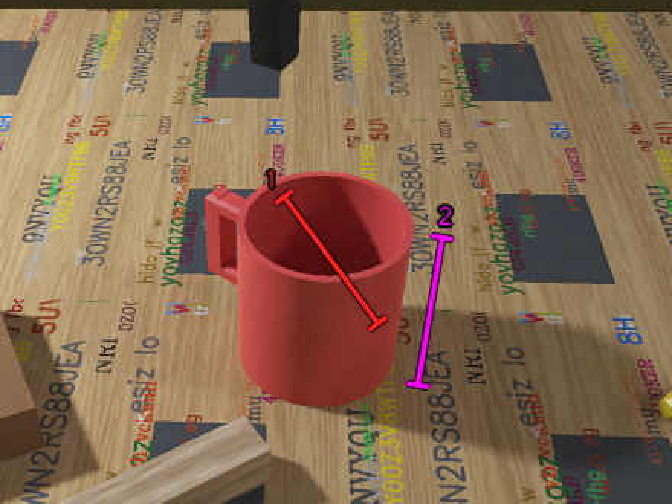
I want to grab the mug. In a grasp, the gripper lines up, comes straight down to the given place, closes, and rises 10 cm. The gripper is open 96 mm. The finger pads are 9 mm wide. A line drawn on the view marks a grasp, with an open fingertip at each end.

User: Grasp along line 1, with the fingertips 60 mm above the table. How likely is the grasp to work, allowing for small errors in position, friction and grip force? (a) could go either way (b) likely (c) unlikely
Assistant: b
